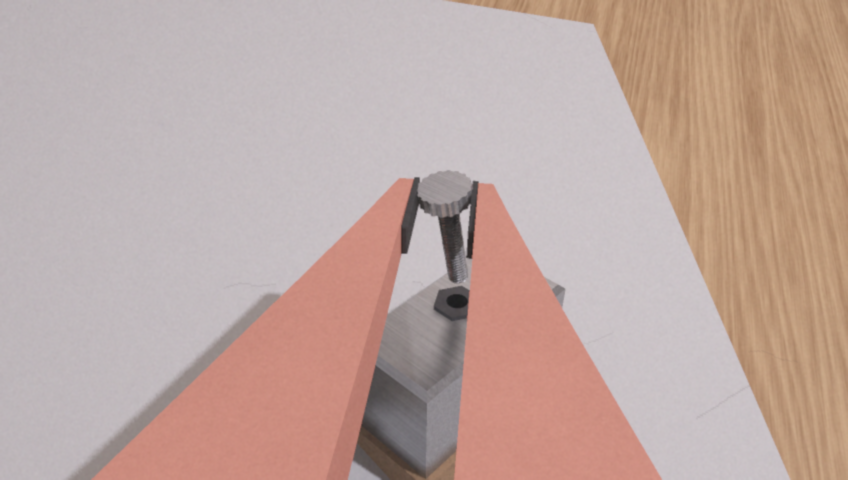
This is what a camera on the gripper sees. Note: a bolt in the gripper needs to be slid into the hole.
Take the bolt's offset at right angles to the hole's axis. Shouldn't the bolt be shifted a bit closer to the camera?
Yes
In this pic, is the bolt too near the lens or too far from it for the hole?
Too far
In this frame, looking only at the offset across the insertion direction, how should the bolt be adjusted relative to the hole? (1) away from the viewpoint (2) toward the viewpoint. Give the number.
2
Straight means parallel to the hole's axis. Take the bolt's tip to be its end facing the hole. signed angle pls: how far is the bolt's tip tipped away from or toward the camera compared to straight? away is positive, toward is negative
+5.3°
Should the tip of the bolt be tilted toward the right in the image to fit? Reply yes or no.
no
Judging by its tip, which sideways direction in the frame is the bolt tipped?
Right
